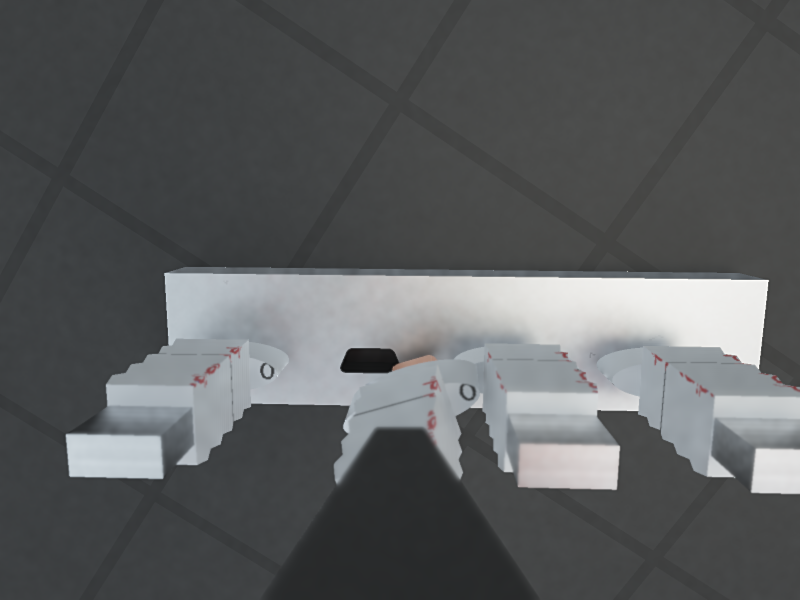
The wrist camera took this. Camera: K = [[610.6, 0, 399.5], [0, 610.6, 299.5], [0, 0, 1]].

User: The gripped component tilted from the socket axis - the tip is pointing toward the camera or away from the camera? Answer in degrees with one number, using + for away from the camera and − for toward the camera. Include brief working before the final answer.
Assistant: Tip at [416, 366]
20 mm back along its center line: [409, 416]
If it were straight, that would be at [414, 402]
The difference has a component of 15.5 px away from the camera
At about 6.16 px/mm, that's 15.5 / 6.16 = 2.5 mm
Its tail end leans asin(2.5 / 20) = 7° that way, so its tip points toward the camera
Final answer: -7
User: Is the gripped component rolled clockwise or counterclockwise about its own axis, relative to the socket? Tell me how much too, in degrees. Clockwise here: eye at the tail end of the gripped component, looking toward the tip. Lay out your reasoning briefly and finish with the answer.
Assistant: Across its tip, its midline runs from [394, 372] to [438, 360]
Matched to the socket, that would run from [392, 365] to [439, 367]
So it's rolled about 19° counterclockwise
Final answer: Counterclockwise, 19°
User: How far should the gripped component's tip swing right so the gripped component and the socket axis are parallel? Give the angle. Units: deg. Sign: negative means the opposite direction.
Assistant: -1
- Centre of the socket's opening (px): [370, 360]
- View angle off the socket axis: 16°
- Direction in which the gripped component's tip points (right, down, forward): [0.08, -0.28, 0.96]
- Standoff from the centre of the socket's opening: 3.1 mm
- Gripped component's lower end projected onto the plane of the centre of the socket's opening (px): [416, 362]
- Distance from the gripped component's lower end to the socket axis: 8.8 mm
